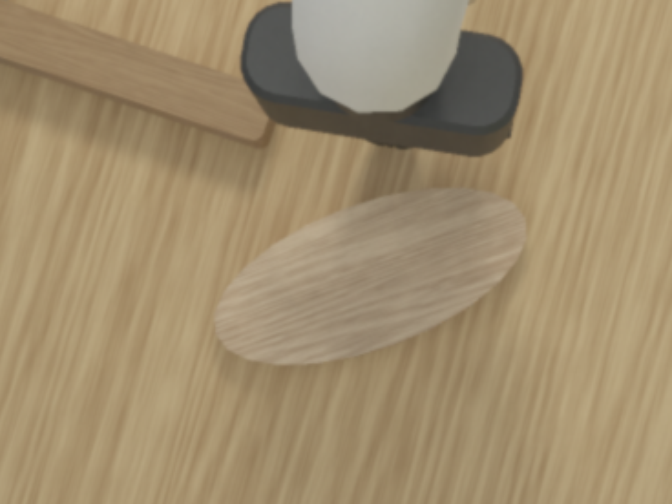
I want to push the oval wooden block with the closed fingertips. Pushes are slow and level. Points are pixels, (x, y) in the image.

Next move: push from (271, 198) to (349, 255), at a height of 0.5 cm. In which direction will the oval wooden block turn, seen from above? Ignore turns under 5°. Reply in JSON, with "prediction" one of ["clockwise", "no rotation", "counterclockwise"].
{"prediction": "no rotation"}
